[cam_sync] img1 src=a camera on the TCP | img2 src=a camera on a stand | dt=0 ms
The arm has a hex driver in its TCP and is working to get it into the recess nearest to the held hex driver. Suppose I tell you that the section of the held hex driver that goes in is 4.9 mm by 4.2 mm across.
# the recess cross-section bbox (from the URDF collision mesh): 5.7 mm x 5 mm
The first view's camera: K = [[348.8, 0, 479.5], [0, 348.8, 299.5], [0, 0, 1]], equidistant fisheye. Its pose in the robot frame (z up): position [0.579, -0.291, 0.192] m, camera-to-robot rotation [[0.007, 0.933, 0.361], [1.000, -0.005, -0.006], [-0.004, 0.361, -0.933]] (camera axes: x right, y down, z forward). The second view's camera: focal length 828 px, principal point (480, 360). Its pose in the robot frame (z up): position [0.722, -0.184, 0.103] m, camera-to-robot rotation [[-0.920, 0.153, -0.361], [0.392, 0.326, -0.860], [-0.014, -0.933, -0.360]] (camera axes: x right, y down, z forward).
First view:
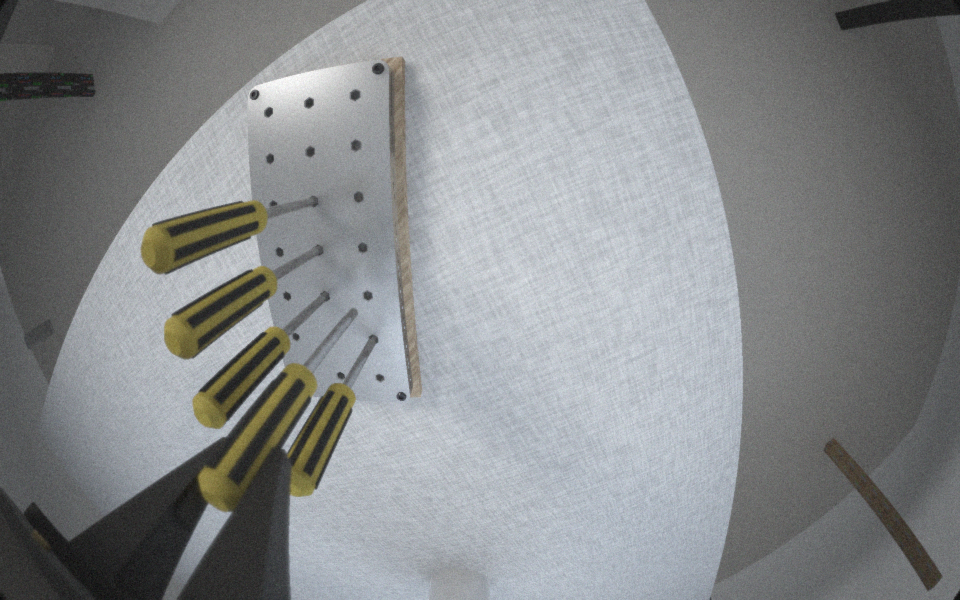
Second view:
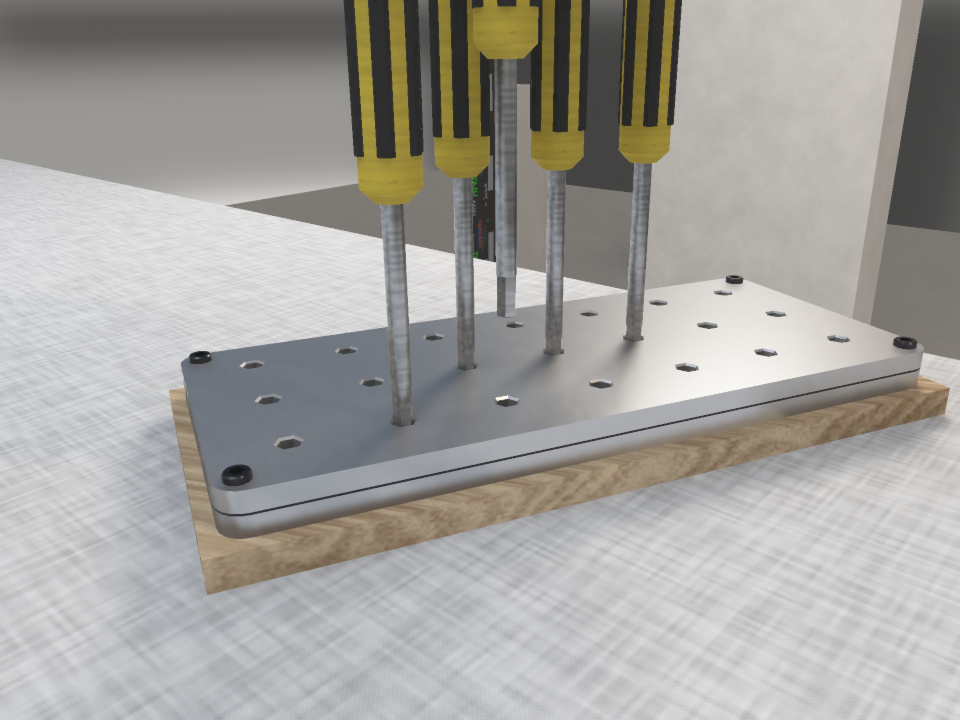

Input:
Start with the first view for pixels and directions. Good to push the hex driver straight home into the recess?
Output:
Yes. It's lined up and straight, so slide it straight in.
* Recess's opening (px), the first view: (367, 295)
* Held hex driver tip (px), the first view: (353, 311)
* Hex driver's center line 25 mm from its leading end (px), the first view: (335, 334)
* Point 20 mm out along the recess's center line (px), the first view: (355, 310)
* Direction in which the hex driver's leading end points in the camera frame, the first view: [0.01, -0.36, 0.93]
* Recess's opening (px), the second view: (506, 401)
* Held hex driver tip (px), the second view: (506, 315)
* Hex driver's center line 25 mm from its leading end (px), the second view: (506, 210)
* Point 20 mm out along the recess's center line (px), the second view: (506, 324)
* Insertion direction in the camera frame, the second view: [0.01, 0.93, 0.36]
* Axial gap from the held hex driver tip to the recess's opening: 22.3 mm
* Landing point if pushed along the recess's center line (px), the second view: (506, 401)
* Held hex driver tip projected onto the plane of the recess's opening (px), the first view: (367, 295)
